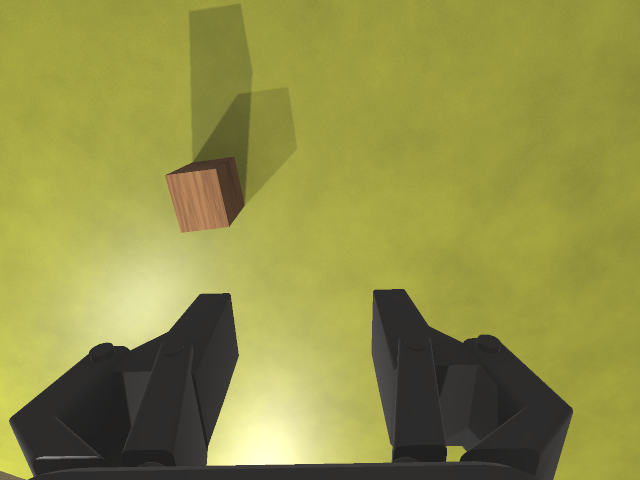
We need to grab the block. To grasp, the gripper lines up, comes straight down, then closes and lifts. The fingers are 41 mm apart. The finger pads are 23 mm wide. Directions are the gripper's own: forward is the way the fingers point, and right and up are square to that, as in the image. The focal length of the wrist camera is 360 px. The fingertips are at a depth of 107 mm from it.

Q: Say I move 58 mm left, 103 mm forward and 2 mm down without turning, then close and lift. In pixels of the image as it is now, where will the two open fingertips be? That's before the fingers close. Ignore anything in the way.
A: (173, 226) and (245, 224)

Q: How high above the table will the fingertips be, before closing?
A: 35 mm

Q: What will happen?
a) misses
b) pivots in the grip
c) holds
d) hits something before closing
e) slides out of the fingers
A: c

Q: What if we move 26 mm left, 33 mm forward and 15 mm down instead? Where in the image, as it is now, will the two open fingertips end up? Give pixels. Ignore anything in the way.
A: (191, 310) and (294, 308)

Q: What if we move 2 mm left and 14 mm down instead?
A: (234, 363) and (366, 360)
